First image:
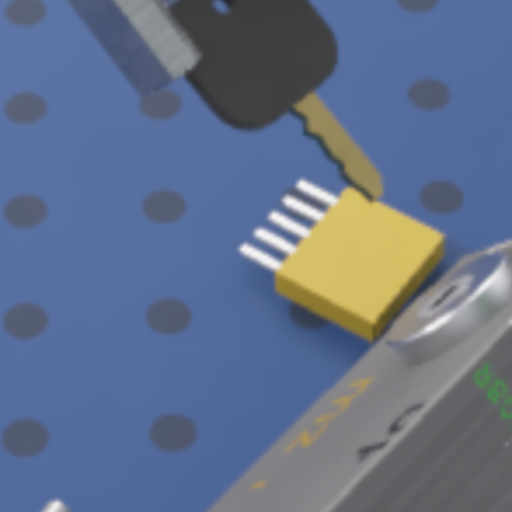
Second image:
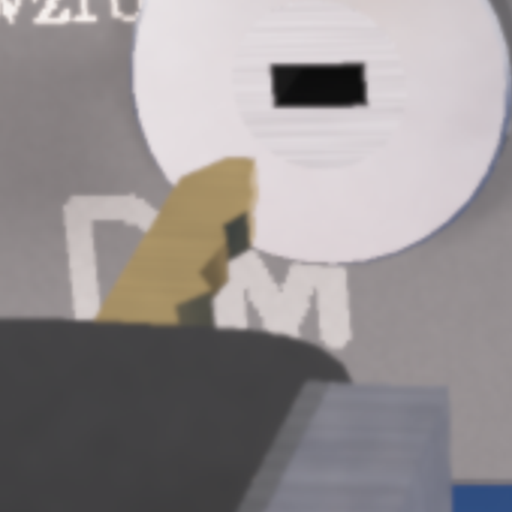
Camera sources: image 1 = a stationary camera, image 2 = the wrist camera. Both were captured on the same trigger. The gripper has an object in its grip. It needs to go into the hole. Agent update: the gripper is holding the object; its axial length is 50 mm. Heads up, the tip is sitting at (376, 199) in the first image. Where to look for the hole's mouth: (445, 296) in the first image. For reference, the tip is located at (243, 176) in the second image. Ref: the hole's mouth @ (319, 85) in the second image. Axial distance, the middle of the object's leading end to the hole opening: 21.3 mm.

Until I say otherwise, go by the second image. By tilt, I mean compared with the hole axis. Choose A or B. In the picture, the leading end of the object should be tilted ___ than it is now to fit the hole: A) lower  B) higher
A

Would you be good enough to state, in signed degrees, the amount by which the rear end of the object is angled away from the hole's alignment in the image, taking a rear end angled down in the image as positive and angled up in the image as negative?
+10°

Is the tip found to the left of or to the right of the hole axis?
left

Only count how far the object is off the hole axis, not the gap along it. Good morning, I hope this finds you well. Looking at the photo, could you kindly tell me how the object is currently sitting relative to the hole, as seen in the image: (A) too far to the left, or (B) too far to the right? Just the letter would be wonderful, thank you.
A

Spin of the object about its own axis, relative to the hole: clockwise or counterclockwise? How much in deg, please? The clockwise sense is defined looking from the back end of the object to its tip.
clockwise, 2°
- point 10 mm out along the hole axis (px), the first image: (411, 252)
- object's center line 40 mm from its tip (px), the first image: (235, 24)
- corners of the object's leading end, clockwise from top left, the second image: (227, 156), (255, 157), (259, 195), (230, 194)
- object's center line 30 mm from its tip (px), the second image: (101, 424)
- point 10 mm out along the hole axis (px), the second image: (291, 125)
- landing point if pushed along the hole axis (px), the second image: (307, 85)
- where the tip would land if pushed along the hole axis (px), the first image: (448, 293)

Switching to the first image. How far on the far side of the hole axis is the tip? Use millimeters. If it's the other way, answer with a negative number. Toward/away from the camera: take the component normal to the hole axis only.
0.4

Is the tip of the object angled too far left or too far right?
Too far right
